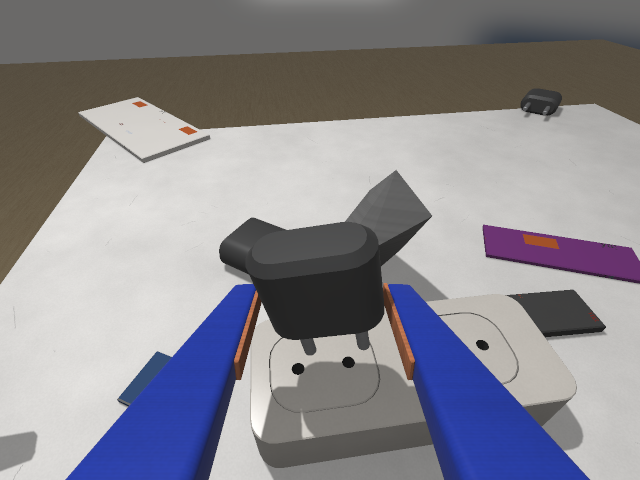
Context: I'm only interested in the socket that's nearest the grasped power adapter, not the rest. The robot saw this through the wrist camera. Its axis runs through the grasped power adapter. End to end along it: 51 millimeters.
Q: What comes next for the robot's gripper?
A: Swing the grasped power adapter's top 10° to the right, pivoting on its tip. Twist it 8° anticlockwise, as seen from its top. Move the grasped power adapter 5 mm to the left and 1 mm toward the viewer. Then push it straight in.

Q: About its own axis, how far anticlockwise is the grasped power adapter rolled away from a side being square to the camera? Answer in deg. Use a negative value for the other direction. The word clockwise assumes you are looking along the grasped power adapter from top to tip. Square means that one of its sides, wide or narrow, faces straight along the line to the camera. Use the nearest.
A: -11

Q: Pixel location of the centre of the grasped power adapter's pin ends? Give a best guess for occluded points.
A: (337, 348)

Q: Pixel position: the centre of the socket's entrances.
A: (323, 365)

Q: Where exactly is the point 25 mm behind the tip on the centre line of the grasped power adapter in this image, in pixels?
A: (325, 304)

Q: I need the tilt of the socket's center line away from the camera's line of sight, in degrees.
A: 29°

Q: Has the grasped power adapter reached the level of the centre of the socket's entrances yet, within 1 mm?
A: no

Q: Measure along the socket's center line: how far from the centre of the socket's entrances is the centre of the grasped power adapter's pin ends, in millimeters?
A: 10 mm

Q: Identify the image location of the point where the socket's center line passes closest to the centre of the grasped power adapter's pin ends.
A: (323, 350)

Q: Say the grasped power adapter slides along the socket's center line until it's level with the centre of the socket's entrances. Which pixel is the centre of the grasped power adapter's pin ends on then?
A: (336, 363)
